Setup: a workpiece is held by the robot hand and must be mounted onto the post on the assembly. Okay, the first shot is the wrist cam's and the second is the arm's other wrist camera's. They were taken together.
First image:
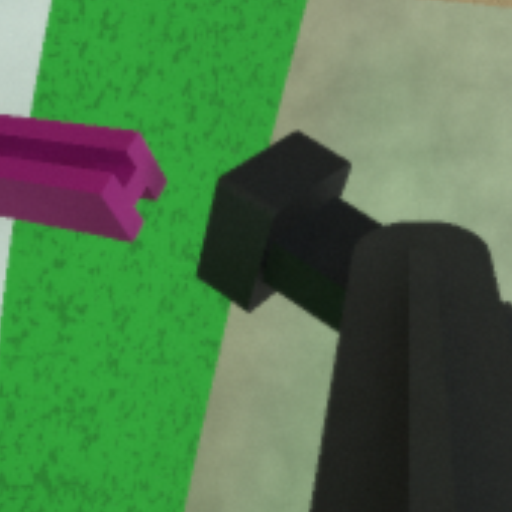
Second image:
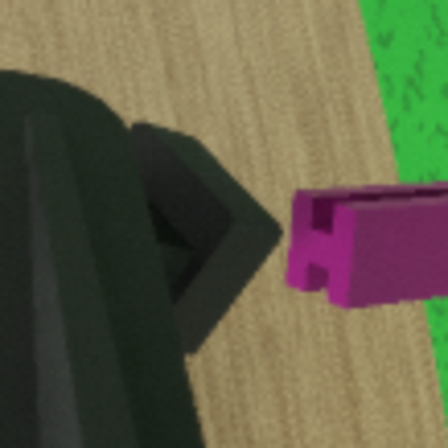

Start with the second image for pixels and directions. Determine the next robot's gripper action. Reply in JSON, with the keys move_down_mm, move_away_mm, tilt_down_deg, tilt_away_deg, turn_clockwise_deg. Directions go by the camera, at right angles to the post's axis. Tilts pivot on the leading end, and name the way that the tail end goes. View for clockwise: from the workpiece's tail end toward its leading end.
{"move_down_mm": 1.8, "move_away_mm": -1.1, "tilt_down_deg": 10, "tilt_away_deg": 19, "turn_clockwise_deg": -25}
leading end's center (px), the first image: (246, 202)
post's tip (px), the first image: (135, 187)
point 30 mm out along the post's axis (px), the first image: (313, 218)
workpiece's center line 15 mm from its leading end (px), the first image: (330, 257)
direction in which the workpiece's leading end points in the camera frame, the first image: [-0.81, -0.55, 0.20]
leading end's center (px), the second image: (191, 244)
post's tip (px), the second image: (319, 248)
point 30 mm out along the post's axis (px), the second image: (109, 267)
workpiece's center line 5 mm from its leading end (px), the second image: (165, 239)
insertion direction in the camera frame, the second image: [0.91, -0.07, 0.40]
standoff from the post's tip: 18 mm
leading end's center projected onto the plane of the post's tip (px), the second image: (312, 234)
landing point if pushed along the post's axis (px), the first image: (144, 185)
